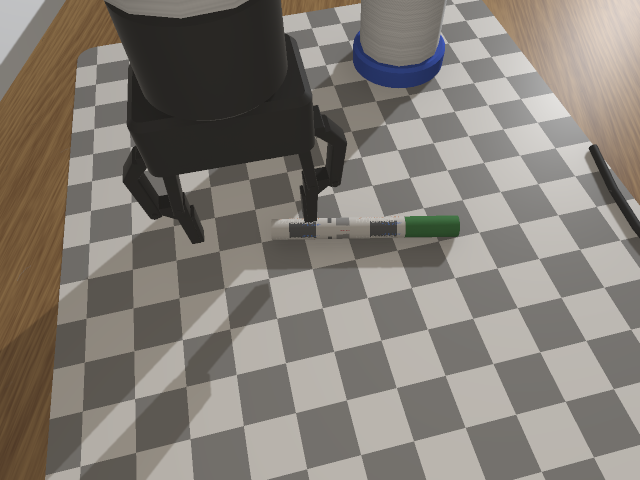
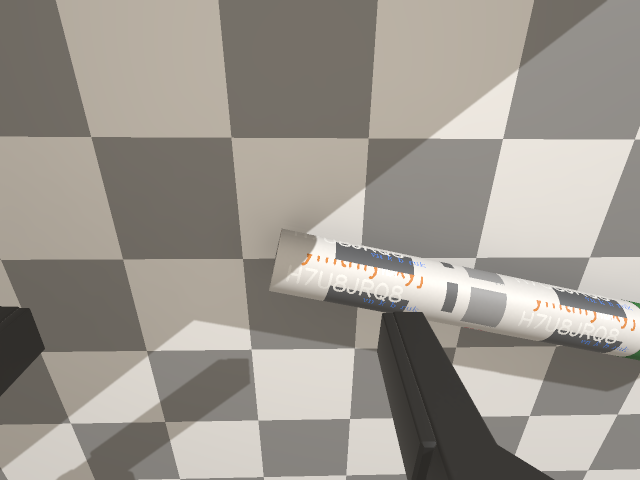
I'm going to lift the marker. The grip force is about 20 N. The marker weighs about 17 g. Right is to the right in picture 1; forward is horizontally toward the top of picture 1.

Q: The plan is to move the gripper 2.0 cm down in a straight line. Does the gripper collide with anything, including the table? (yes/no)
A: yes
